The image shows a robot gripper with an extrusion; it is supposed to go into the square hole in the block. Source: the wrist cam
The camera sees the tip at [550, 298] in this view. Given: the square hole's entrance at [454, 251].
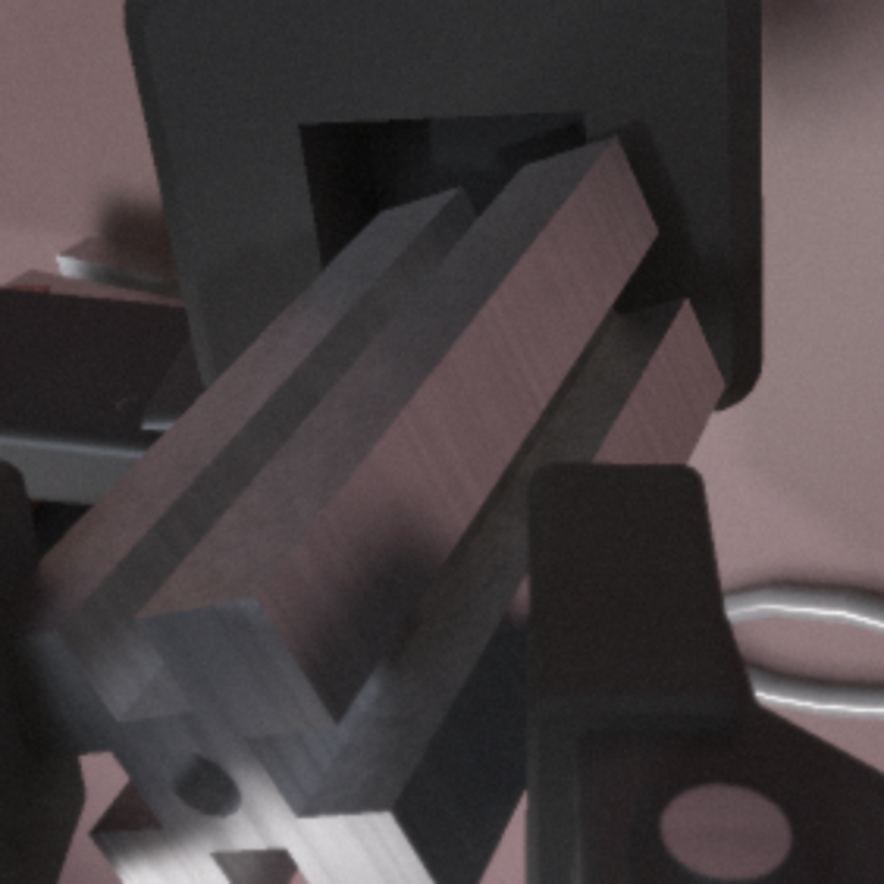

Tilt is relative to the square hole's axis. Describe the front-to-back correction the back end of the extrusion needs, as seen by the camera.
Leaning toward the camera
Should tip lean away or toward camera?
away
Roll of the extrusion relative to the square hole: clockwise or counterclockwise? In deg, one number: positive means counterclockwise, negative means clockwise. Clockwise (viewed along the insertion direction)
21
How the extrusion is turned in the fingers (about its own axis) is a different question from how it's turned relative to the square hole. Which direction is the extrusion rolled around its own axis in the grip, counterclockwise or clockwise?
Counterclockwise
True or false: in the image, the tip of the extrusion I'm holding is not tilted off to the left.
True
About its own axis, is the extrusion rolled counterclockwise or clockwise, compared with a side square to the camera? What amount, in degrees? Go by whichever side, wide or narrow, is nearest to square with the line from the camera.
34° clockwise
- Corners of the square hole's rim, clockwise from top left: [297, 123], [584, 111], [601, 371], [339, 376]
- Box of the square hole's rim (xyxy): [297, 111, 601, 376]
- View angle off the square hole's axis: 26°
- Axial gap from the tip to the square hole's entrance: 0.33 cm
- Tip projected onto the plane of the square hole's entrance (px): [555, 279]
